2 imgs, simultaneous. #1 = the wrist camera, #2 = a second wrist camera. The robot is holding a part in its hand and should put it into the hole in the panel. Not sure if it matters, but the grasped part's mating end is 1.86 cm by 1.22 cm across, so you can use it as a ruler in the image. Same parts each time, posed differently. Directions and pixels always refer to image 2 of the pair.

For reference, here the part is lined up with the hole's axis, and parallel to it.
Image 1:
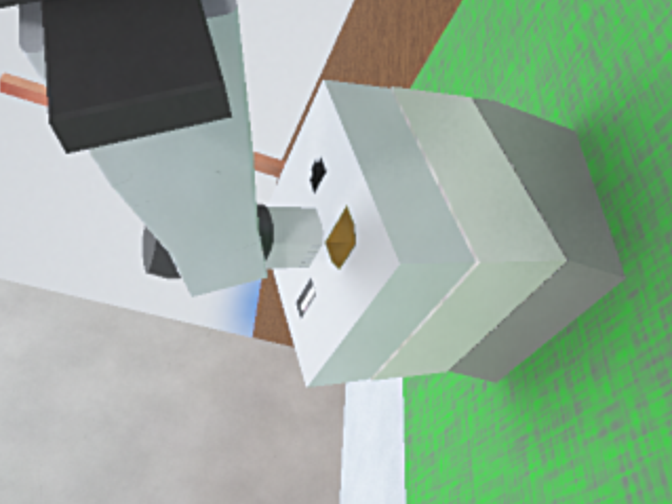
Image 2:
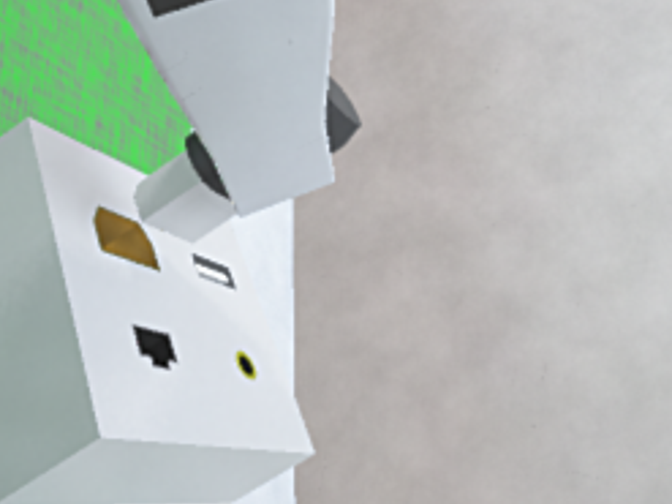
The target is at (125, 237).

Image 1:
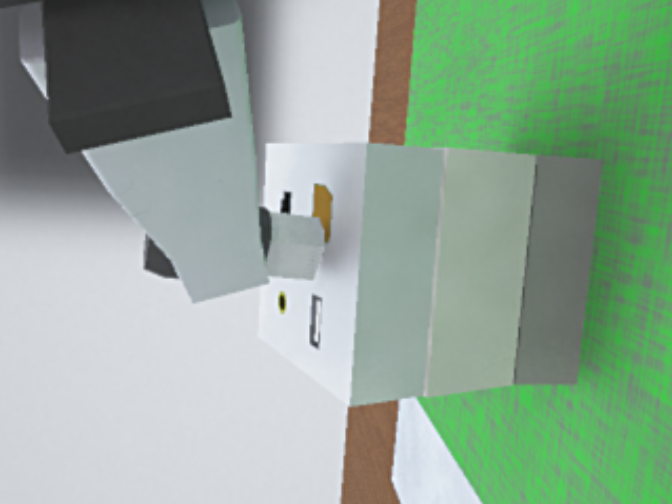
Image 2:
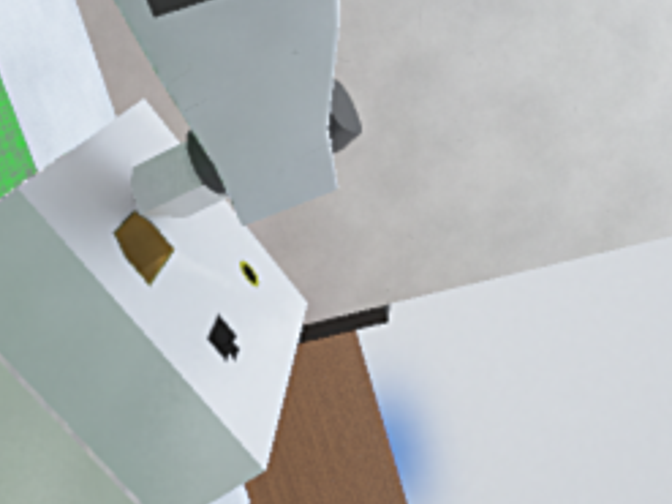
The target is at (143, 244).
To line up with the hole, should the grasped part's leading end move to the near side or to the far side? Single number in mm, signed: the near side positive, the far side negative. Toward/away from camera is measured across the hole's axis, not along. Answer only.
10.0
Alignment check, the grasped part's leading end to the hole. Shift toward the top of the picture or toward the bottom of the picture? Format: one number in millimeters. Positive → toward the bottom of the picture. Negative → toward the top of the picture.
8.3
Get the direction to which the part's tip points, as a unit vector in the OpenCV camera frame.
[-0.89, 0.41, 0.20]
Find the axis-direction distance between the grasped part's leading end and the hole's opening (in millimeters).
4.8 mm

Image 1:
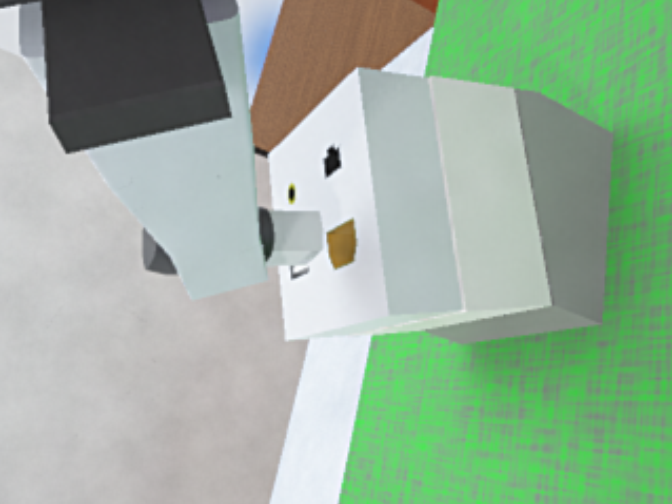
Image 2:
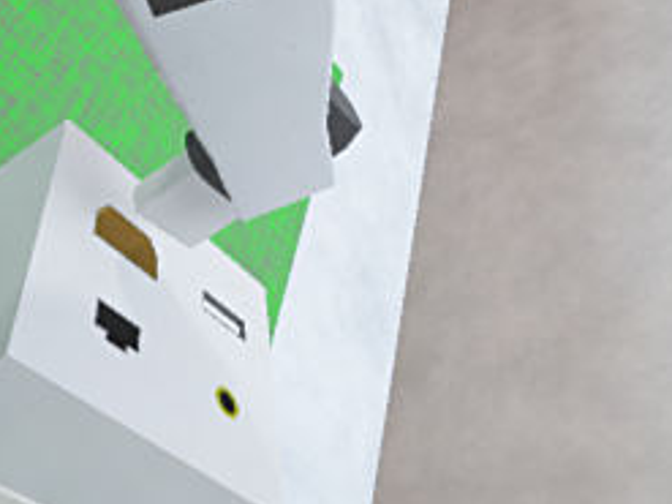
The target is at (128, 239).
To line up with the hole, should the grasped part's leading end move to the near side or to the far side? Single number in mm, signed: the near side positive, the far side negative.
-2.0
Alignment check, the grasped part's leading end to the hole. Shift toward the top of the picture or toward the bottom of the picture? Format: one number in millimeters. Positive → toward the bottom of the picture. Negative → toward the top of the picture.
0.7
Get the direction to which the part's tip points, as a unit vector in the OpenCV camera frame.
[-0.83, 0.54, 0.15]
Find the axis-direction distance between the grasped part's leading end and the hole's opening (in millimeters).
11.7 mm

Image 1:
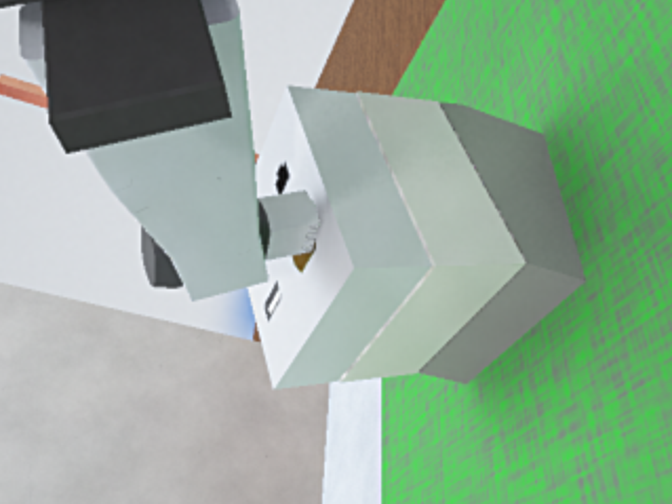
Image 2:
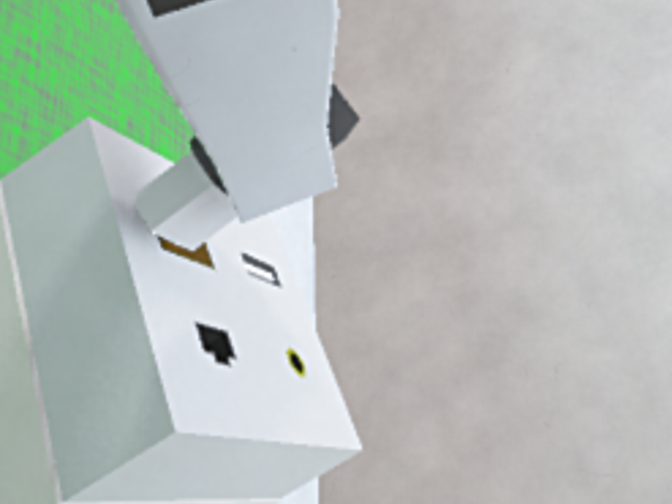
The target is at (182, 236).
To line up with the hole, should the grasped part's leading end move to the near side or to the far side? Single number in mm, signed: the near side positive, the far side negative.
-8.7
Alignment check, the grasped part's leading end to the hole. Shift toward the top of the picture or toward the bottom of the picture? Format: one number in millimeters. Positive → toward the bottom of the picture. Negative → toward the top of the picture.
5.6
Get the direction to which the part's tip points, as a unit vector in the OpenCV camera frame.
[-0.80, 0.60, -0.02]
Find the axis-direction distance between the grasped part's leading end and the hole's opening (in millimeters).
1.7 mm
